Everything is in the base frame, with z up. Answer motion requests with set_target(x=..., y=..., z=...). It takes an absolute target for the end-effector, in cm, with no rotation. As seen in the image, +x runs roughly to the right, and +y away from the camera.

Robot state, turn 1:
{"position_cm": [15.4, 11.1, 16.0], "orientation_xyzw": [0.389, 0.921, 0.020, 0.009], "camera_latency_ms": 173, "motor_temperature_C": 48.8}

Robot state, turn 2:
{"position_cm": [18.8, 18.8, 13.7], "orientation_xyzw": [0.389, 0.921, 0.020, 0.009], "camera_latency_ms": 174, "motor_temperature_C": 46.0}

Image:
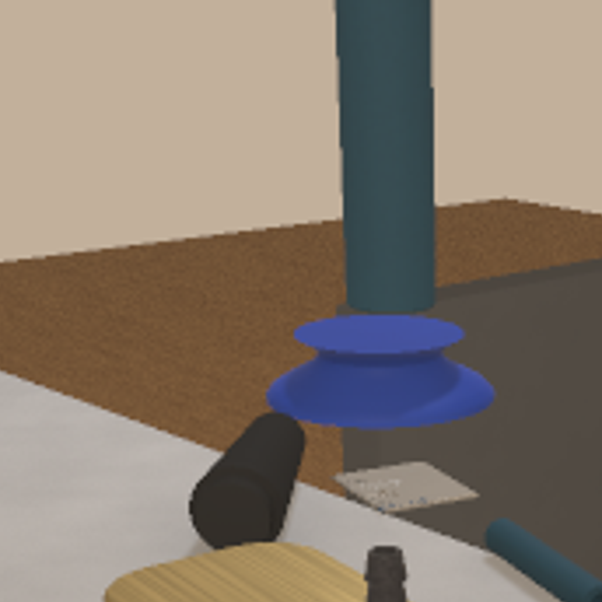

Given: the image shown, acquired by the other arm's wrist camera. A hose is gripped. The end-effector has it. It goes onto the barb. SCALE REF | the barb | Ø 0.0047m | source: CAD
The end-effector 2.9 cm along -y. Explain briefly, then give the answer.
Now at [18.8, 18.8, 13.7]
Move by [0.0, -2.9, 0.0]
x: 18.8 + 0.0 = 18.8
y: 18.8 - 2.9 = 15.9
z: 13.7 + 0.0 = 13.7
=> set_target(x=18.8, y=15.9, z=13.7)
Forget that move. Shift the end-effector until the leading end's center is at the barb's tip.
set_target(x=18.7, y=18.7, z=11.1)
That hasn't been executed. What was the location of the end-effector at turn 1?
[15.4, 11.1, 16.0]
